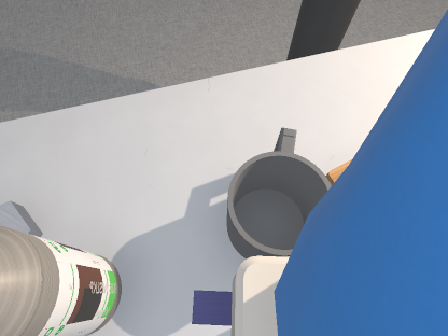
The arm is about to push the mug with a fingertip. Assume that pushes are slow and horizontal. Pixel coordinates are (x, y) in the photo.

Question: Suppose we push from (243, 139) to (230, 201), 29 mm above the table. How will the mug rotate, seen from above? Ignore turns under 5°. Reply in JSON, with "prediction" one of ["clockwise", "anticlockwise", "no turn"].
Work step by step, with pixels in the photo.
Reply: In the photo, it goes mostly down.
The center of mass is at (272, 208).
The push's line passes left of the center of mass.
Pushing down, left of the center of mass, turns it counterclockwise.
Answer: {"prediction": "anticlockwise"}
